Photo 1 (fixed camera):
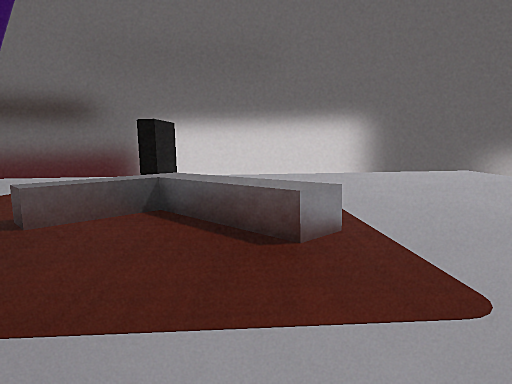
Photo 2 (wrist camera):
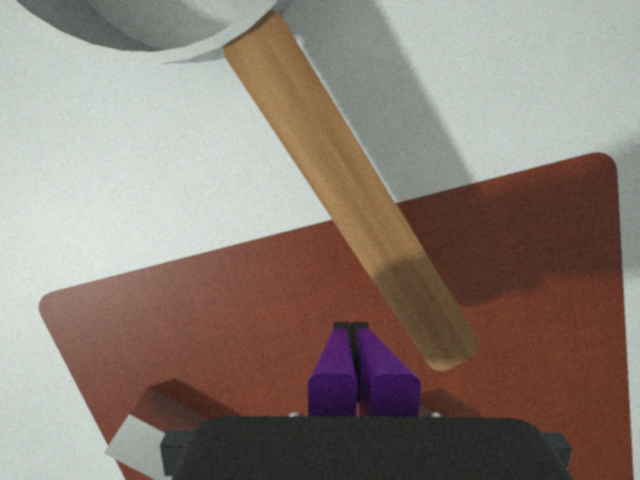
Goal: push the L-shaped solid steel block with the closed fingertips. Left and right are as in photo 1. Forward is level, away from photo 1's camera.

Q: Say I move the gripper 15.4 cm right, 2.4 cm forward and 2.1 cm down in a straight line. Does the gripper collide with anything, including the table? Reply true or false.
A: false
